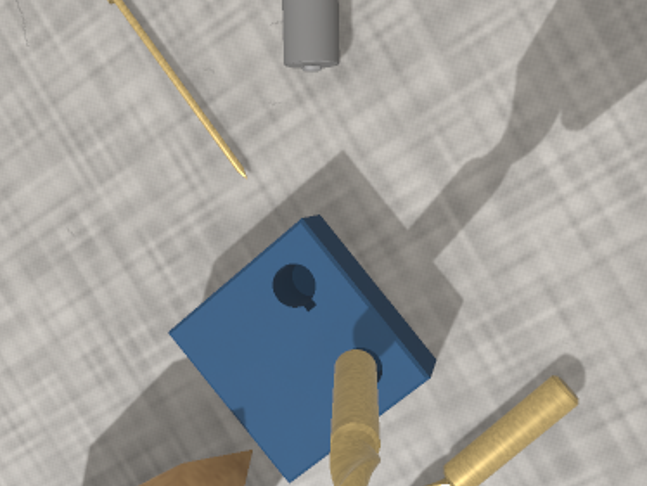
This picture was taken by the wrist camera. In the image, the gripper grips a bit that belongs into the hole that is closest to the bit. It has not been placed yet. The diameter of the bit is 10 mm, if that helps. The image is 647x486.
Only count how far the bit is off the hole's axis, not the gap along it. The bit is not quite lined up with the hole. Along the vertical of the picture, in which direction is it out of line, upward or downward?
Upward
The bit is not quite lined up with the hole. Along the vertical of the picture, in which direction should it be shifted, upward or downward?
Downward
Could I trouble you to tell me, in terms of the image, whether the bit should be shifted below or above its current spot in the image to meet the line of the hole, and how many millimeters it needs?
Below, 2 mm
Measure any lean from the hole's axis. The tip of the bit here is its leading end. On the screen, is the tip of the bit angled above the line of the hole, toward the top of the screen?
Yes
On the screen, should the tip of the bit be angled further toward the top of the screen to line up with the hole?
No
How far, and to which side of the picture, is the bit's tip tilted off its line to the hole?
9° to the left
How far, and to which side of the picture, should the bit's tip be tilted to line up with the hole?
9° to the right
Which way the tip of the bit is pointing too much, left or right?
It points too much to the left.
